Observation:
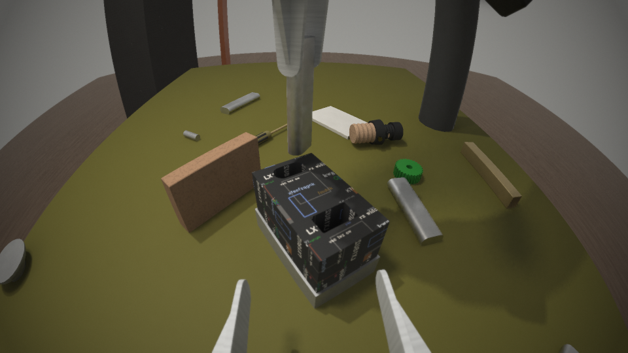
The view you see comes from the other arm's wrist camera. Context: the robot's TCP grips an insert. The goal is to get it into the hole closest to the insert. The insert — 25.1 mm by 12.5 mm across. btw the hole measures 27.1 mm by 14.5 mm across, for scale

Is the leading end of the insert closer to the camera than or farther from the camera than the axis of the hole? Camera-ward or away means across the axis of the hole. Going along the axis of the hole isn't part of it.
farther
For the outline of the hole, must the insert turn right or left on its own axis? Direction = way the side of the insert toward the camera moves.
left
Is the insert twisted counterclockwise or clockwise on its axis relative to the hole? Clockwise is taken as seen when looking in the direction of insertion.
counterclockwise
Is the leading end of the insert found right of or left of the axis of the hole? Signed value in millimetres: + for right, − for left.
8
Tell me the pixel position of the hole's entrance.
(289, 170)
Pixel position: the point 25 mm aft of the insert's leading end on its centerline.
(300, 119)
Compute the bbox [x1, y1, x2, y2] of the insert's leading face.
[288, 140, 311, 155]
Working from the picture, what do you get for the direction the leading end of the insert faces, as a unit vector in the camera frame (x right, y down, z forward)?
[-0.03, 0.79, 0.62]
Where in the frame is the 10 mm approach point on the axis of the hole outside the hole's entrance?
(289, 159)
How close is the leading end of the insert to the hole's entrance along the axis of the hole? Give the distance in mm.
11 mm
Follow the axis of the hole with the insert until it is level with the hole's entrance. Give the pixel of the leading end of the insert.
(299, 159)
